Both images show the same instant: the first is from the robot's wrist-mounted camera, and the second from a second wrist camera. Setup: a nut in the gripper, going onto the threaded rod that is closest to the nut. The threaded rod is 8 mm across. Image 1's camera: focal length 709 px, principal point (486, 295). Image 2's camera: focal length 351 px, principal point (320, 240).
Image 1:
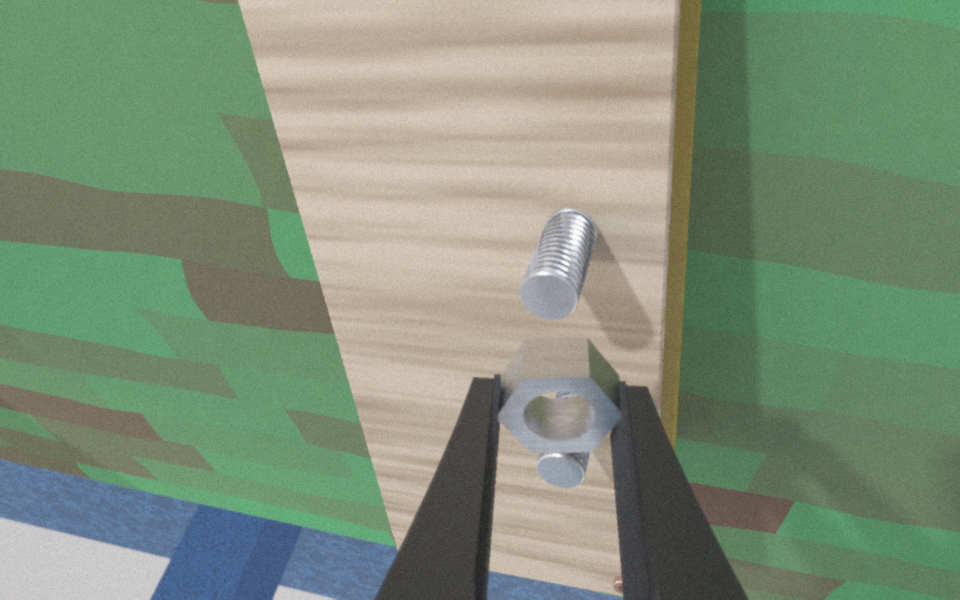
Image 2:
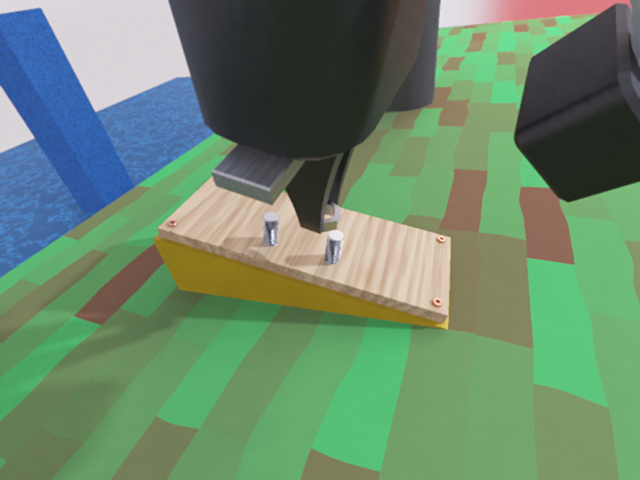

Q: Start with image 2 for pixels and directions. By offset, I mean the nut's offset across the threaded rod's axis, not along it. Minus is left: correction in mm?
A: 5.8 mm
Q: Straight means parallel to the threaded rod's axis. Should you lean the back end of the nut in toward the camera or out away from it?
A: away
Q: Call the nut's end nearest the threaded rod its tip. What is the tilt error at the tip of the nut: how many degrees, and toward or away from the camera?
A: 10.8° away from the camera
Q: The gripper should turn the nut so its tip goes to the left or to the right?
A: So the tip goes to the left.
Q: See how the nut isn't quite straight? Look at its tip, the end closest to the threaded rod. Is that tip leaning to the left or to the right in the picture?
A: Right
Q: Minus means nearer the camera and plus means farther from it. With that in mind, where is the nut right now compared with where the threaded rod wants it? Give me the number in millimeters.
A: -1.9 mm
